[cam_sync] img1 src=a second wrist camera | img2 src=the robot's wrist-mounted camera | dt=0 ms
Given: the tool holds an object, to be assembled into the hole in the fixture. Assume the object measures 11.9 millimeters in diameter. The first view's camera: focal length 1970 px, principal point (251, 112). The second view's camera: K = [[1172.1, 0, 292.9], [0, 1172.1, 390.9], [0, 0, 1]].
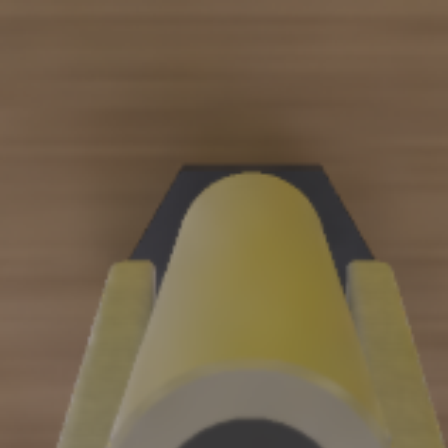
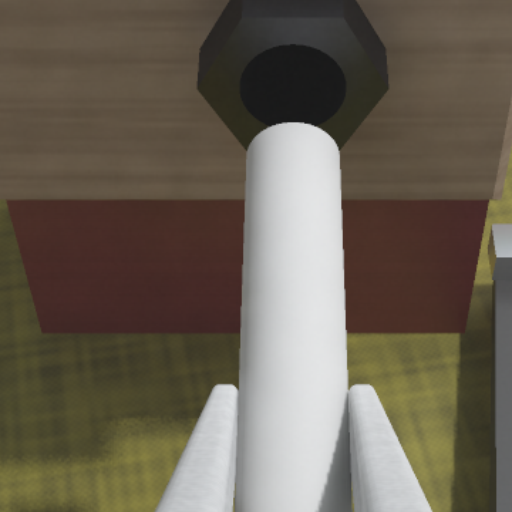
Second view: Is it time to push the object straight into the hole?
No. Shift the object 5.2 mm nearer to the camera. Then push it straight in.
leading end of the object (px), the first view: (251, 245)
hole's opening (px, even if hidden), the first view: (251, 295)
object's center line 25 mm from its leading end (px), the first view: (251, 287)
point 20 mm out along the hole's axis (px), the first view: (252, 333)
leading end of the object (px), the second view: (293, 158)
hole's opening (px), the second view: (292, 88)
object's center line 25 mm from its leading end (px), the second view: (293, 308)
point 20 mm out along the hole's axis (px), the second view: (292, 199)
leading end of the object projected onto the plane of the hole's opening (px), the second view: (293, 120)
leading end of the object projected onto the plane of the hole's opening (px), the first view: (251, 235)
